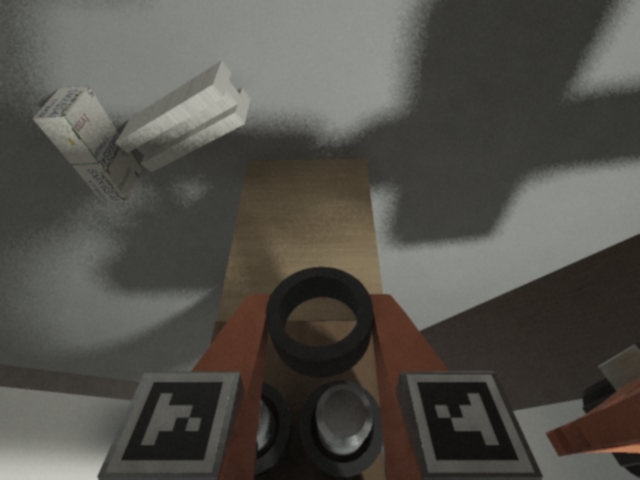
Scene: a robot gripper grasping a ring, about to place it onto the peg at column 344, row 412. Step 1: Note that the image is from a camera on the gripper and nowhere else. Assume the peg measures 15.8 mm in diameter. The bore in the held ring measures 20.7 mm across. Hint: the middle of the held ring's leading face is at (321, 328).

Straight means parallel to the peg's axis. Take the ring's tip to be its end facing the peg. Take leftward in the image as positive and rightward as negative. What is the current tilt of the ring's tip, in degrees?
-3°
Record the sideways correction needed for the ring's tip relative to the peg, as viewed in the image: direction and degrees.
Left, 3°
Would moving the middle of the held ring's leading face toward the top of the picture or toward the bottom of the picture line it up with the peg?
Down
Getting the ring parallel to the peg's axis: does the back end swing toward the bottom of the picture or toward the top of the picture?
Down
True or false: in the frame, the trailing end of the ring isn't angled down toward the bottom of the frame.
True
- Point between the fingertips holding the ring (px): (319, 298)
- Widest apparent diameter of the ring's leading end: 99 px
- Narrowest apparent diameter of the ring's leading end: 90 px
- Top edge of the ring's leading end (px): (321, 287)
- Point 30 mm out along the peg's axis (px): (350, 385)
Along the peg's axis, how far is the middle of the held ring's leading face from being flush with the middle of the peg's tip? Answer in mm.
Can't tell exactly from nearly end-on: about 4 to 16 mm. A look from the side would settle it.
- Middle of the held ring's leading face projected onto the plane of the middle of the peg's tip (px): (322, 344)
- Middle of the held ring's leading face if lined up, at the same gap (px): (346, 403)
